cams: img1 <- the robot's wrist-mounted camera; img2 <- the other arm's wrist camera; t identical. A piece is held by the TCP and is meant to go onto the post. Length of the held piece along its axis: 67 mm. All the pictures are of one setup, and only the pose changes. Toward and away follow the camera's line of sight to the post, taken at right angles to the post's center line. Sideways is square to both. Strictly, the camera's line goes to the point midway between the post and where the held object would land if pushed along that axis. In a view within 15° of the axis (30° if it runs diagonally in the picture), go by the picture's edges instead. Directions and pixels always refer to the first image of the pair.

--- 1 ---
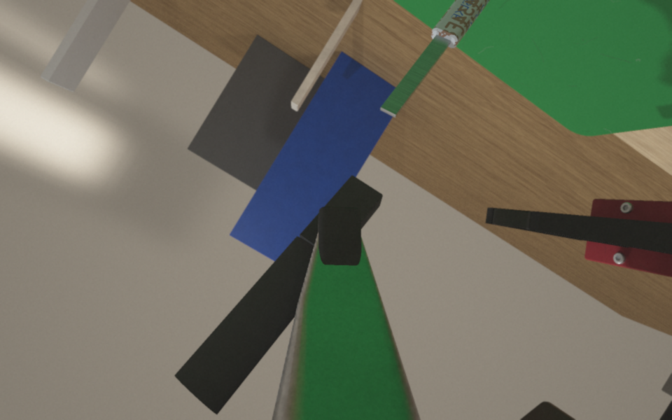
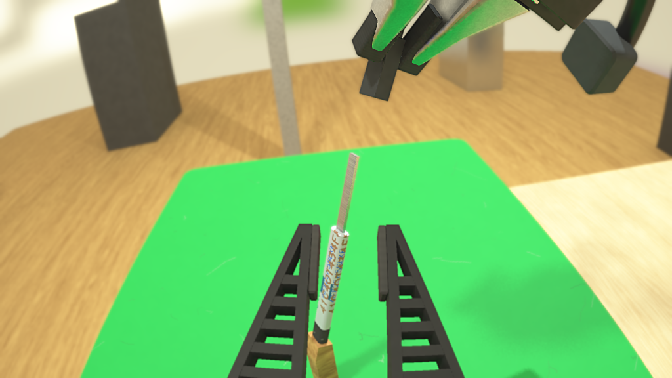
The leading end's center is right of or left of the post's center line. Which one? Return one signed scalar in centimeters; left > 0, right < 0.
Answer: -0.86

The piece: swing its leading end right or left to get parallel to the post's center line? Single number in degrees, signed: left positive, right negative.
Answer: 4
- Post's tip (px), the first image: (388, 112)
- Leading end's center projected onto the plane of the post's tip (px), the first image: (410, 128)

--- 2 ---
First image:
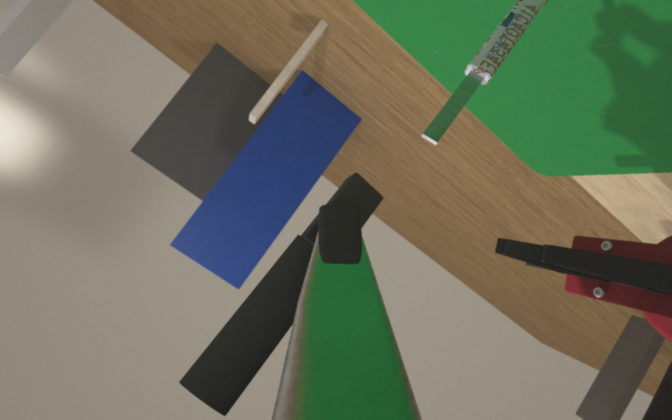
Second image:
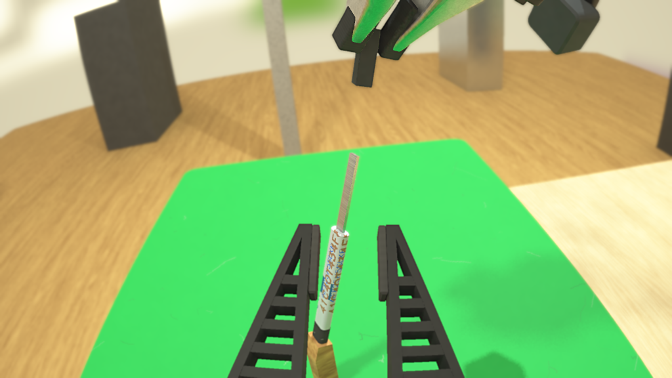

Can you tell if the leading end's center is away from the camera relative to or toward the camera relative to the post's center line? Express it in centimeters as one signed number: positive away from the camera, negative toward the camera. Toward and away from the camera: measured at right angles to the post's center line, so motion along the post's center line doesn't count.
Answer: -0.05

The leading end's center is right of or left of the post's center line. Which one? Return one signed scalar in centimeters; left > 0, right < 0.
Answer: 0.65
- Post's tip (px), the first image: (429, 139)
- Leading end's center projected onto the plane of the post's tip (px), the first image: (413, 126)

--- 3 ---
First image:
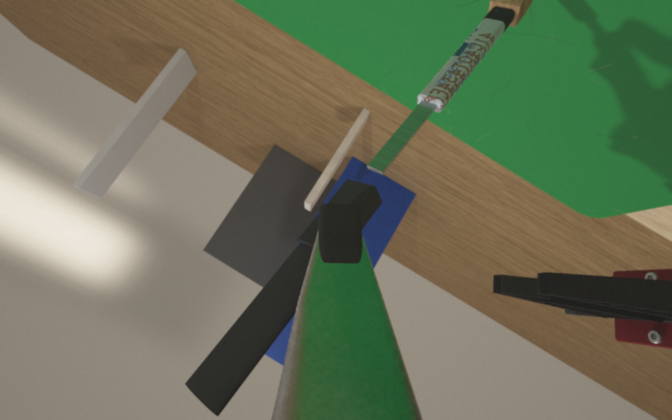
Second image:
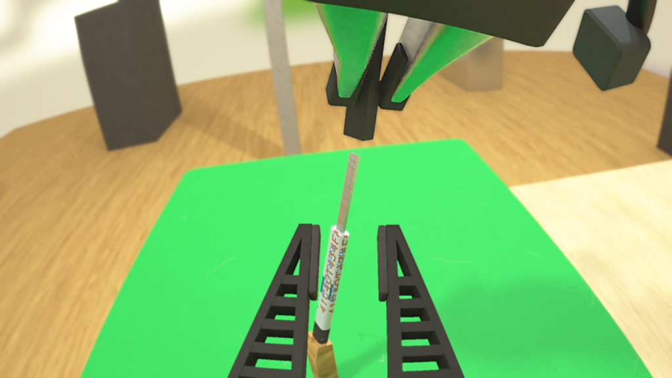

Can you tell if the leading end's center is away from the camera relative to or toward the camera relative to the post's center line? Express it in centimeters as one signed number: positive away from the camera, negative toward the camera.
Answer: 0.01

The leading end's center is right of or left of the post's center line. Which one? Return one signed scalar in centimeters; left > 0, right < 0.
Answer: -0.15
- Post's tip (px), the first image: (374, 170)
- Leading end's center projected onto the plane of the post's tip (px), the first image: (378, 173)

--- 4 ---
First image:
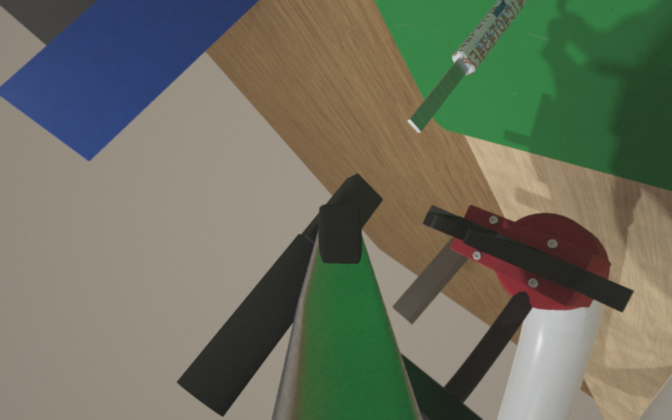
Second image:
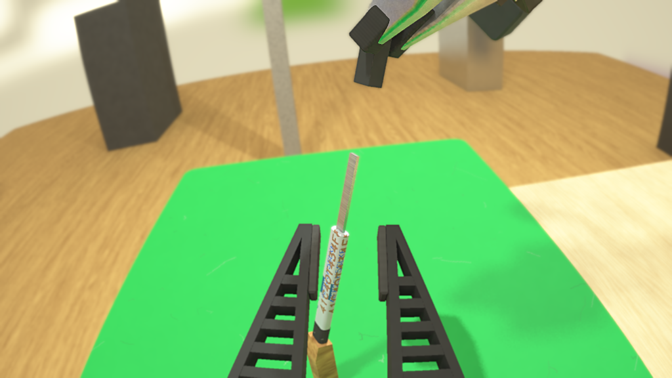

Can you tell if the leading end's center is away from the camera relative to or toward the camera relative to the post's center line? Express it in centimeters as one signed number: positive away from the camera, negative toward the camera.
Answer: 0.00

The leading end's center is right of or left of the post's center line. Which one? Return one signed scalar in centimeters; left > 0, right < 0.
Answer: 0.01

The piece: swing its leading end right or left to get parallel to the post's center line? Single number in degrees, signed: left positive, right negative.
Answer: 0
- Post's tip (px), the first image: (414, 126)
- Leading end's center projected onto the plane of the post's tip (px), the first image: (414, 126)

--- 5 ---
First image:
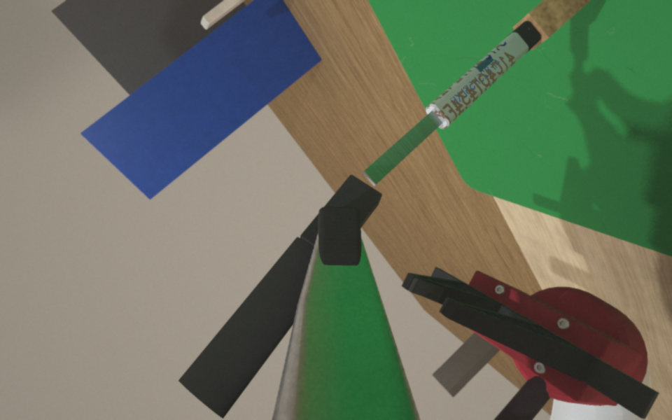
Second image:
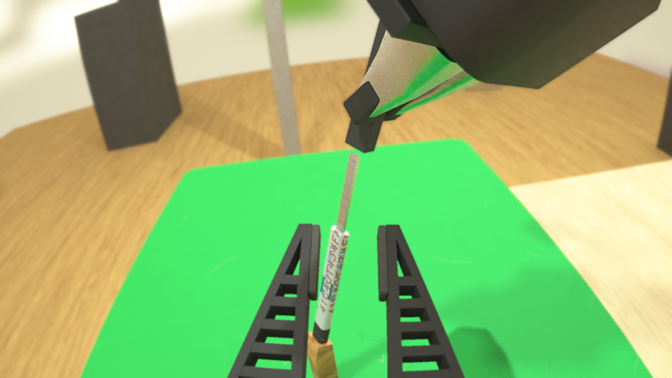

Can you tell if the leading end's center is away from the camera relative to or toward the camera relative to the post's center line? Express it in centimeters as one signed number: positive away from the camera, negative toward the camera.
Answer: -0.04

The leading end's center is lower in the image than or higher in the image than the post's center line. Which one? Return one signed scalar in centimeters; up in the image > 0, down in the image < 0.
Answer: -0.16

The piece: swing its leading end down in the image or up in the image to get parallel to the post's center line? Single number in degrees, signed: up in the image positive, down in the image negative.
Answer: -8
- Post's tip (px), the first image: (369, 178)
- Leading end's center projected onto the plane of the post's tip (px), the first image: (373, 181)

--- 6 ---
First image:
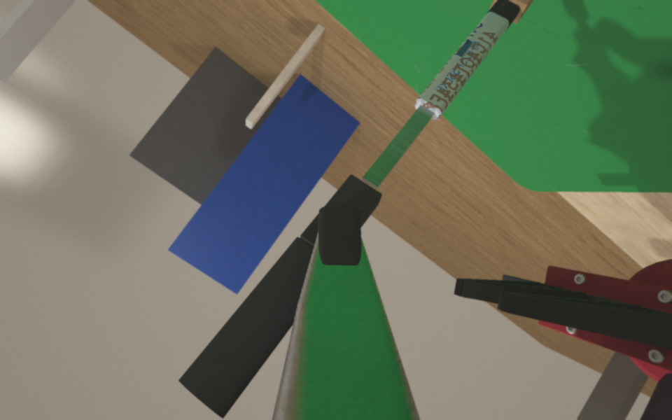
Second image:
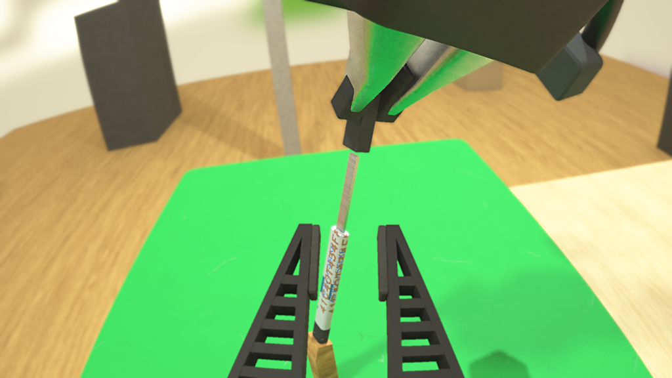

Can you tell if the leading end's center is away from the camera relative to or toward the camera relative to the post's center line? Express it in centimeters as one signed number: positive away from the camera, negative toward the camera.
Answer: 0.00

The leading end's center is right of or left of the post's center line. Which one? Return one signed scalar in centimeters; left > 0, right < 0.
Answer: 0.00

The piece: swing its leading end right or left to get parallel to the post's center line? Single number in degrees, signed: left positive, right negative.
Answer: 0
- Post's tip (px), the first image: (369, 183)
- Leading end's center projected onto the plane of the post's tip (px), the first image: (369, 183)
